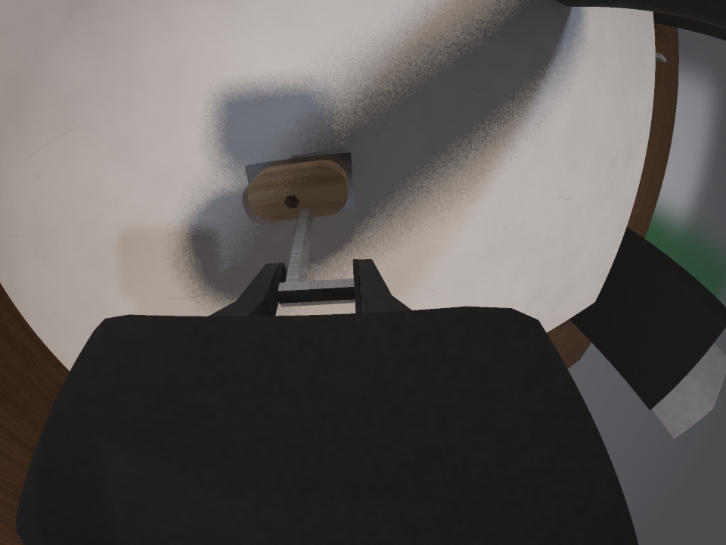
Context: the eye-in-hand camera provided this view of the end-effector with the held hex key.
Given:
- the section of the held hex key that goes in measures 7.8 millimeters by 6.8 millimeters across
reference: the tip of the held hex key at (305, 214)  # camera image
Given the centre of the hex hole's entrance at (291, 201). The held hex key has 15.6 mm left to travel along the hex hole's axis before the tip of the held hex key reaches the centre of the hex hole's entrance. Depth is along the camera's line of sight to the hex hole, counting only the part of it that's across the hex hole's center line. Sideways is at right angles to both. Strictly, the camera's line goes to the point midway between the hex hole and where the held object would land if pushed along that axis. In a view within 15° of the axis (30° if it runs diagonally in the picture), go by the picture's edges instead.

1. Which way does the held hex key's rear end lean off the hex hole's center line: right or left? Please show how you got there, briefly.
Tip at (305, 214)
50 mm back along its center line: (294, 282)
If it were straight, that would be at (288, 278)
The difference has a component of 6.7 px right
At about 3.0 px/mm, that's 6.7 / 3.0 = 2.2 mm
Its rear end leans asin(2.2 / 50) = 3° that way, so its tip points left
Answer: right
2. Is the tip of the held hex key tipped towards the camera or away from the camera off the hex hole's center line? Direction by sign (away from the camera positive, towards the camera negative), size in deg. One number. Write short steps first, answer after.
If it were straight, the held hex key would be seen about 26° from end-on
It's seen about 27° from end-on
Its rear end leans 27 - 26 = 1° away from the camera, so its tip points towards the camera
Answer: -1
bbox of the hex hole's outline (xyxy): [284, 195, 299, 208]
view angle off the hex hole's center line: 24 degrees
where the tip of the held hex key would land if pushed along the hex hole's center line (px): (309, 202)
